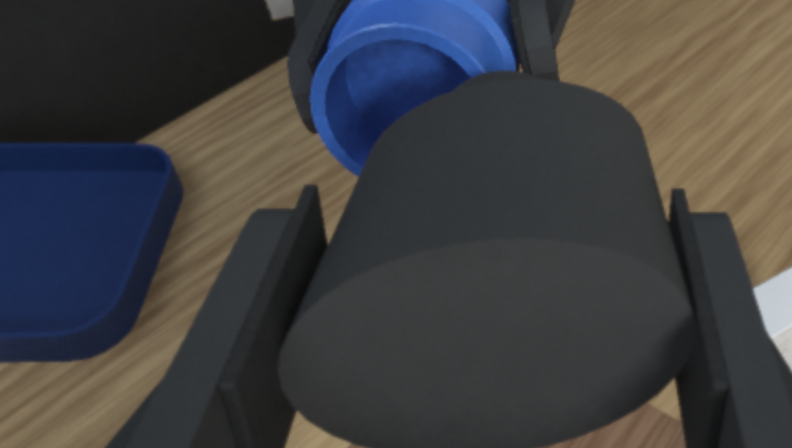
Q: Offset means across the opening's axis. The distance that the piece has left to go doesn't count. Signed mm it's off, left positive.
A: -17.1 mm

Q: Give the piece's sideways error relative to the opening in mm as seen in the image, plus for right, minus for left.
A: +17.1 mm

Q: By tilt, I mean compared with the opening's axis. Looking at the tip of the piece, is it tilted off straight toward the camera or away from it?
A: Away
